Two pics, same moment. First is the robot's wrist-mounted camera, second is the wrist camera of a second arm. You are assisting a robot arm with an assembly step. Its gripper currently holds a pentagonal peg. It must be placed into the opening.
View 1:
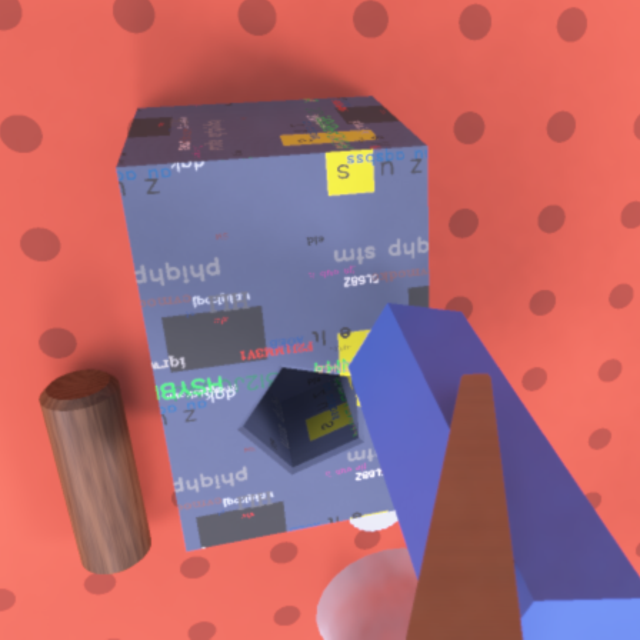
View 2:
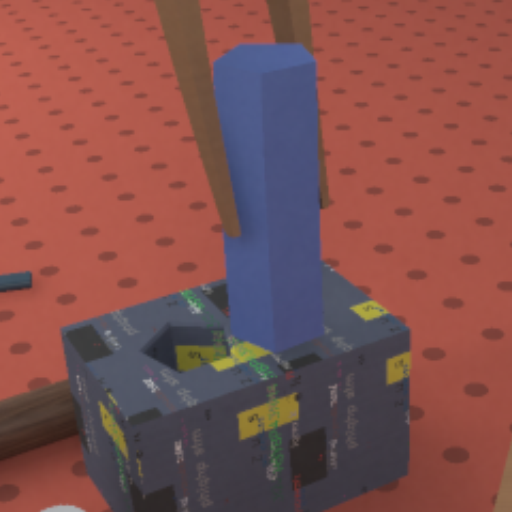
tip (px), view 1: (412, 354)
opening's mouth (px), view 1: (307, 418)
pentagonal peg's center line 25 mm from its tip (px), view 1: (445, 421)
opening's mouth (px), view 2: (189, 344)
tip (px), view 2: (278, 327)
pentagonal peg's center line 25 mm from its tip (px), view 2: (273, 247)
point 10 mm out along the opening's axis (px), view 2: (186, 314)
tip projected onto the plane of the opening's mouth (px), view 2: (280, 359)
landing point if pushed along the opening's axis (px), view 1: (400, 331)
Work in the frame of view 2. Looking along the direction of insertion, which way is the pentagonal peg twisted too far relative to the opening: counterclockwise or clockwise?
counterclockwise
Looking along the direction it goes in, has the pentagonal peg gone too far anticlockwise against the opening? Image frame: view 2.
Yes
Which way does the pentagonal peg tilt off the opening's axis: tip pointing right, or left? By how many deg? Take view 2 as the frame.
1° right
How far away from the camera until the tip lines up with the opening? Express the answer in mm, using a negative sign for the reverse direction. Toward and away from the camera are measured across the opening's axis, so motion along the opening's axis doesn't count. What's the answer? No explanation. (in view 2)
11.9
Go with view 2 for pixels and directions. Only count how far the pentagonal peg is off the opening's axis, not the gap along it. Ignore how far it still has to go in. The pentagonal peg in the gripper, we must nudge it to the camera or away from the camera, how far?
Away from the camera, 11.9 mm.
